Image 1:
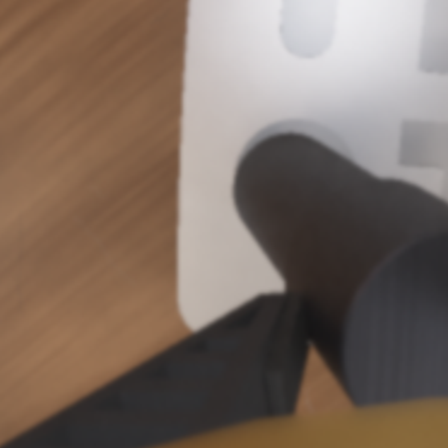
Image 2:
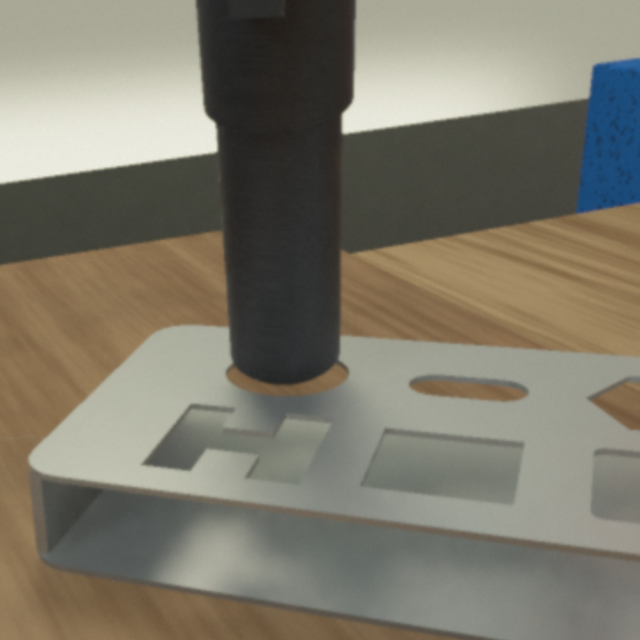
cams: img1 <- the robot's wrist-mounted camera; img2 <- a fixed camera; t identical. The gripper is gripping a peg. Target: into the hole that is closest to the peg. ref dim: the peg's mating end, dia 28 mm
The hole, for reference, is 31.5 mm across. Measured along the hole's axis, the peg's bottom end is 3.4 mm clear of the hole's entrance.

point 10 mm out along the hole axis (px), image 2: (286, 335)
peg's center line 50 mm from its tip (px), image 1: (343, 240)
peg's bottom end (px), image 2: (285, 356)
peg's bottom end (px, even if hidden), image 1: (286, 187)
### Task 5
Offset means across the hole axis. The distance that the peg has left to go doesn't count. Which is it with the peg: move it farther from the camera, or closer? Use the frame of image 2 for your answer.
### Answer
Move it closer to the camera, 2 mm.
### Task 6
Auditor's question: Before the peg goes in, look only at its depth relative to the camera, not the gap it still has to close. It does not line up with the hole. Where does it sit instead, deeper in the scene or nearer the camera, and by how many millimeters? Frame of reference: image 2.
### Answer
Deeper in the scene, 2 mm
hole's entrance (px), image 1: (296, 181)
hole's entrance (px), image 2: (286, 372)
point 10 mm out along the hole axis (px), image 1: (294, 190)
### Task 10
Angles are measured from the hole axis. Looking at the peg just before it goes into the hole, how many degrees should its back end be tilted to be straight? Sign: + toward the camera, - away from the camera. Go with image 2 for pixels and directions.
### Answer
-15°
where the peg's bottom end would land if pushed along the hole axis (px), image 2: (285, 368)
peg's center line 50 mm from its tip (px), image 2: (280, 183)
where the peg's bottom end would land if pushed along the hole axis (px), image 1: (287, 184)
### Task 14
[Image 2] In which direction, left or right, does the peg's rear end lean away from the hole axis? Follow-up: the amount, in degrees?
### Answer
left, 1 deg
